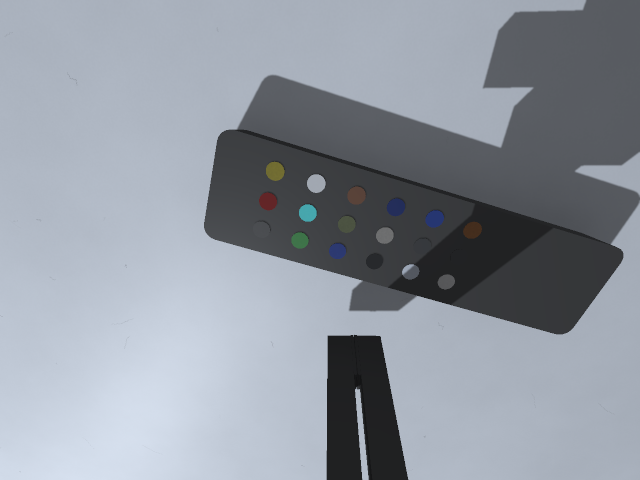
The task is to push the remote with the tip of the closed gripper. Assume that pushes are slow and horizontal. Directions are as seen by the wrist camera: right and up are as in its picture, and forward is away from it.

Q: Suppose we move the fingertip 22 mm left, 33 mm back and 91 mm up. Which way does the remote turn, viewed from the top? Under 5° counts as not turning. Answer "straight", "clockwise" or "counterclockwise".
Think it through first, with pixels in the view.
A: The push goes from (353, 342) to (304, 126).
In the view, it goes mostly up.
The center of mass is at (407, 236). Projected to the push's height, it's at (410, 240).
The push's line passes left of the center of mass.
Pushing up, left of the center of mass, turns it clockwise.
Answer: clockwise

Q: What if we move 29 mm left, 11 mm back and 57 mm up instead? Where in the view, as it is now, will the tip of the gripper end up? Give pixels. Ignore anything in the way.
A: (291, 222)

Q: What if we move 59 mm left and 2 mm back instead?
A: (230, 343)

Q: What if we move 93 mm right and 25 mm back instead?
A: (594, 364)

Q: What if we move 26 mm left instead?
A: (299, 342)

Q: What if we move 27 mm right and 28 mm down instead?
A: (408, 400)
